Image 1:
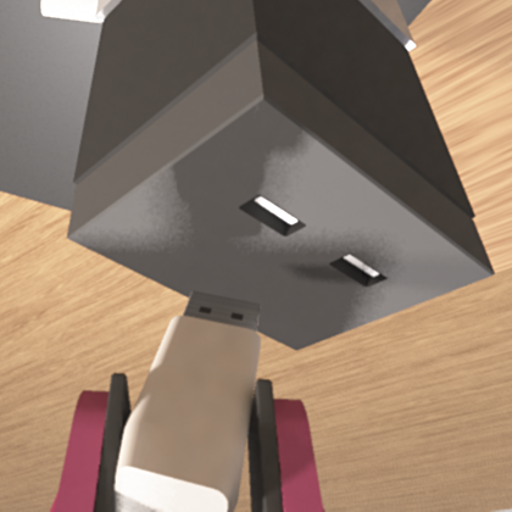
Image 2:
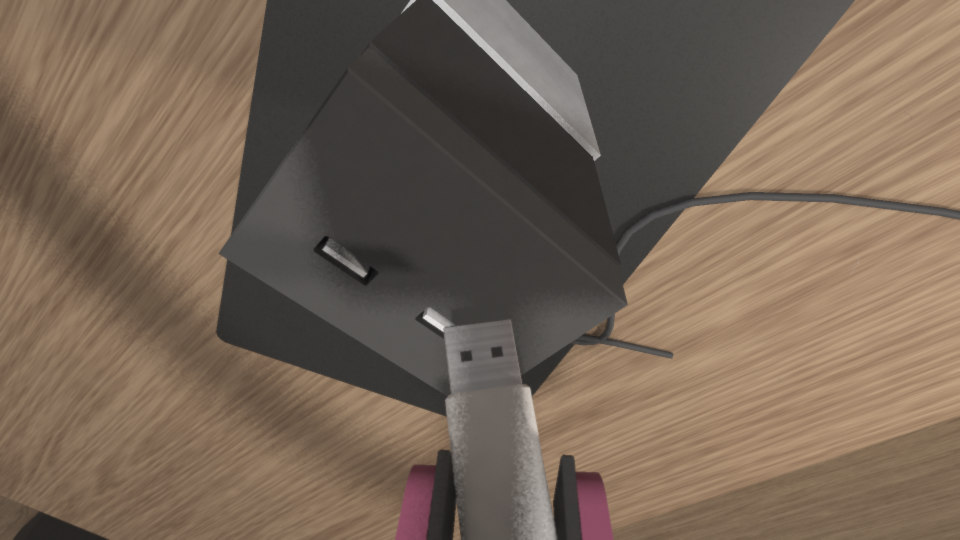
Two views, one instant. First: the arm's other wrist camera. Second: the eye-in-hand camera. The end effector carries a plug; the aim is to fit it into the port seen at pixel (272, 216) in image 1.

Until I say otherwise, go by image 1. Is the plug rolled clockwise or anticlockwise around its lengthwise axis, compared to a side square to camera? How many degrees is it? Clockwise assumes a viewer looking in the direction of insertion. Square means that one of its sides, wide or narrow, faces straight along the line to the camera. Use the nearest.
7.5 deg anticlockwise
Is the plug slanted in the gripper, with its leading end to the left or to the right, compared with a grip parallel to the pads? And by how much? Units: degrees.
10.5 deg right
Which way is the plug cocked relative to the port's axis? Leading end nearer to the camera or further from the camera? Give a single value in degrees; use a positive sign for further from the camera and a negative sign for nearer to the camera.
+31.8
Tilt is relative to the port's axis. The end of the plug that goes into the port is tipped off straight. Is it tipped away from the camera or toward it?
away
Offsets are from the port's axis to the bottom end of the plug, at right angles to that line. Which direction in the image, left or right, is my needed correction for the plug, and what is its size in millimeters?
Right, 9.4 mm
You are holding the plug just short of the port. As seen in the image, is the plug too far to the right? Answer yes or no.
No
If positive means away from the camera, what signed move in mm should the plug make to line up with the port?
-10.5 mm
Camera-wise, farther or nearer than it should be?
Farther
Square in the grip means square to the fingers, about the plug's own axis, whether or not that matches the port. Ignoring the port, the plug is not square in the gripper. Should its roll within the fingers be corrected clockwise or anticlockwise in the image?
Anticlockwise
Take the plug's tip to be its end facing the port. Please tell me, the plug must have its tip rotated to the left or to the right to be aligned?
To the left.
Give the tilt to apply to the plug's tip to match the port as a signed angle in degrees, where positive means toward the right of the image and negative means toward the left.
-7.8°
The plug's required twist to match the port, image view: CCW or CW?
CW
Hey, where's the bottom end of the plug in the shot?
[224, 307]
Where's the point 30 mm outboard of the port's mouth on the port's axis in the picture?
[292, 391]
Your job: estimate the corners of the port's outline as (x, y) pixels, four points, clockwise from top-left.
[237, 207], [259, 194], [307, 225], [285, 237]
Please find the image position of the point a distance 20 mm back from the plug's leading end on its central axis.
[204, 379]
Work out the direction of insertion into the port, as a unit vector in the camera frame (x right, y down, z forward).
[0.04, -0.74, 0.68]
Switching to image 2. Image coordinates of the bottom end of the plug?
[476, 326]
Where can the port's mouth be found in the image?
[444, 328]
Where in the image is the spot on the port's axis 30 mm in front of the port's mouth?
[420, 454]
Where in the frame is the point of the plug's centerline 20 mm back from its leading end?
[493, 442]
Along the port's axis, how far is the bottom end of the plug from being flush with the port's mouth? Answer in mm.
11.2 mm
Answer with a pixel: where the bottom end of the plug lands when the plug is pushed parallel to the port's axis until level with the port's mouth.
[481, 287]
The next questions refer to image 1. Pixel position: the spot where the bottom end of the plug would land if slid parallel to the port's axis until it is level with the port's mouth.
[222, 253]
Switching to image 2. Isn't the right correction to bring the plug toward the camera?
No
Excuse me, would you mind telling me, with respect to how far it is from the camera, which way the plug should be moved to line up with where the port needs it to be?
Farther from the camera
